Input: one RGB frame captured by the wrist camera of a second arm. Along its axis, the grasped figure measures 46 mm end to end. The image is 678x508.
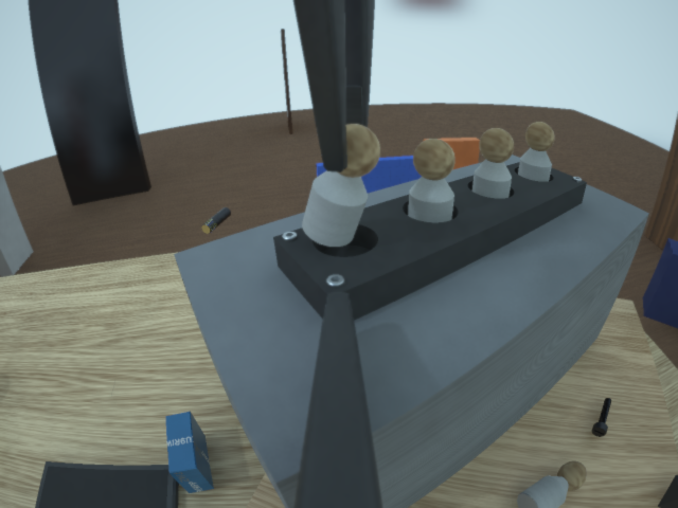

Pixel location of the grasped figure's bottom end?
(327, 230)
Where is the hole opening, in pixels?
(345, 238)
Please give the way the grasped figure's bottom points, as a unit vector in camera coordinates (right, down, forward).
[-0.26, 0.74, 0.62]
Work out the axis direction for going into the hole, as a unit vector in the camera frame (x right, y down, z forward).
[0.04, 0.84, 0.54]
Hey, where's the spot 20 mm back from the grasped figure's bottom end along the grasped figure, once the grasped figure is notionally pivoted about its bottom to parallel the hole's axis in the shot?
(324, 184)
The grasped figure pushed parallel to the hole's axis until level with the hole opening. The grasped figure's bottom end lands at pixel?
(328, 240)
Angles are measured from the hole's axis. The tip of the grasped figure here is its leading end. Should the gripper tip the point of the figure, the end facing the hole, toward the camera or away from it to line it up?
Toward the camera
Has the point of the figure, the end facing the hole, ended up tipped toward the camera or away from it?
Away from it
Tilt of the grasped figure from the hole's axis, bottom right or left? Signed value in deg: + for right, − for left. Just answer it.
-17
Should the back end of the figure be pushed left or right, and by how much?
Left, 17°
